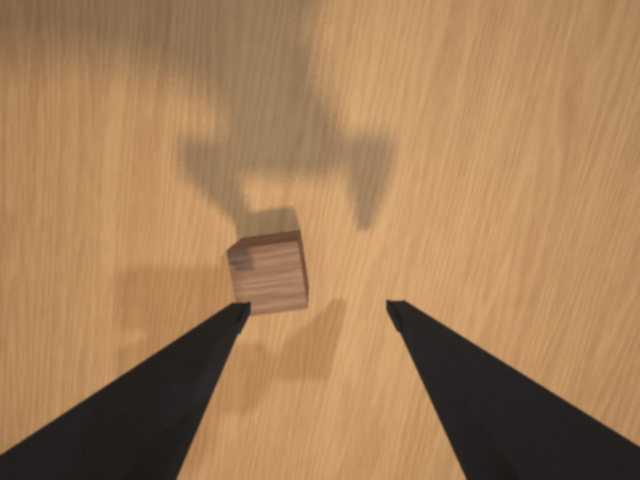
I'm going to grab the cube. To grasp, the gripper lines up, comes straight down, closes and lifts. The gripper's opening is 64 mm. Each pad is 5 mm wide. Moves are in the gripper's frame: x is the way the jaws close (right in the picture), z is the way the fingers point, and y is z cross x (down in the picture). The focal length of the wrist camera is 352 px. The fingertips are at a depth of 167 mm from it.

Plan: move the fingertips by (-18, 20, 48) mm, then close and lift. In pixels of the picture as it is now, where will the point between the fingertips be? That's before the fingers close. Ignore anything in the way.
(289, 308)

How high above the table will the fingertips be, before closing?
22 mm

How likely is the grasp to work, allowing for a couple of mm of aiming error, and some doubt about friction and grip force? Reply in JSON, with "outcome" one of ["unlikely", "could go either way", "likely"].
{"outcome": "unlikely"}
